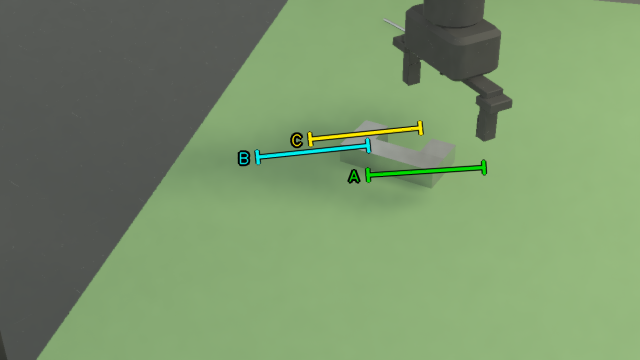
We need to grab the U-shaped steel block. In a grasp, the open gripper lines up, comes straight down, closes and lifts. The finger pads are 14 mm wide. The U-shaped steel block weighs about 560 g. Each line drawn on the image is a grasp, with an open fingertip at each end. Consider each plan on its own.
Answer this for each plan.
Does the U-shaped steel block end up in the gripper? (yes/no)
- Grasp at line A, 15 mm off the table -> no
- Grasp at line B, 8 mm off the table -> no
